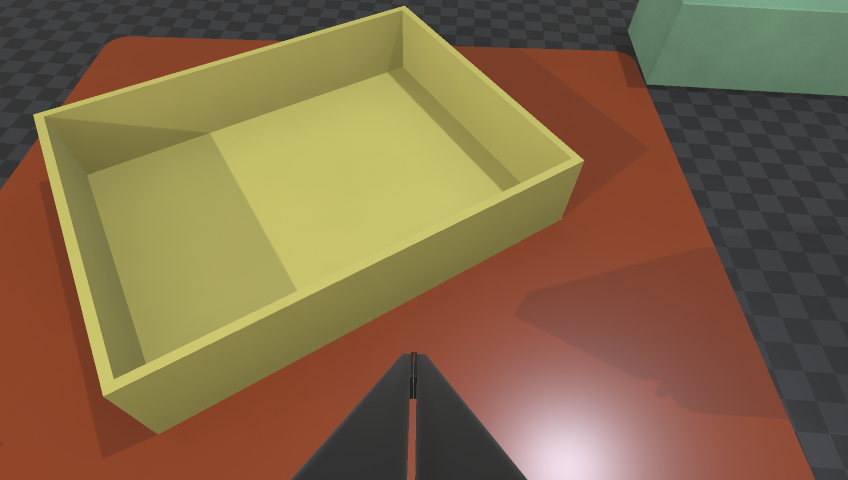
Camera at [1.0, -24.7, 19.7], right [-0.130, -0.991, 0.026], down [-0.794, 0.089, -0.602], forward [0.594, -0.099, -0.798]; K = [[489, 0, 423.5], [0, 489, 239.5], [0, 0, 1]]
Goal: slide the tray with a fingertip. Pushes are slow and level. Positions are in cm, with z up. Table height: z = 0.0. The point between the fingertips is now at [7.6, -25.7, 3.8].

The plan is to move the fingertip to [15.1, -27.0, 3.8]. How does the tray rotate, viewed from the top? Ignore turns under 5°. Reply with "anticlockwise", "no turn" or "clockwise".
anticlockwise

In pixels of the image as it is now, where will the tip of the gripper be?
[423, 196]

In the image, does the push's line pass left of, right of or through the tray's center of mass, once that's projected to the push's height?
Right of it
